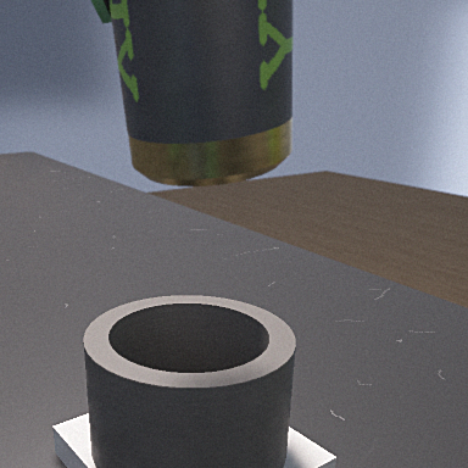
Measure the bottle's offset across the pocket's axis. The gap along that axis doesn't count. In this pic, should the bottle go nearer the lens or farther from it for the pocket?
Farther

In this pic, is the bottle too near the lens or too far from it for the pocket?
Too near

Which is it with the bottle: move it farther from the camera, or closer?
Move it farther from the camera, 11 mm.

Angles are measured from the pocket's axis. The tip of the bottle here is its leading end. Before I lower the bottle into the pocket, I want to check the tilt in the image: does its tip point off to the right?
Yes

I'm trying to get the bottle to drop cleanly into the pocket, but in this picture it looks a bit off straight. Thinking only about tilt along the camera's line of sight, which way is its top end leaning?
Toward the camera

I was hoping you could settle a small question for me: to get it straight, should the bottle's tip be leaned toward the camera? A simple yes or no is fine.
Yes

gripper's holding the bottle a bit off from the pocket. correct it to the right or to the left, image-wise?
to the left

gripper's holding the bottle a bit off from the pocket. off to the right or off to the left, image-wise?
to the right
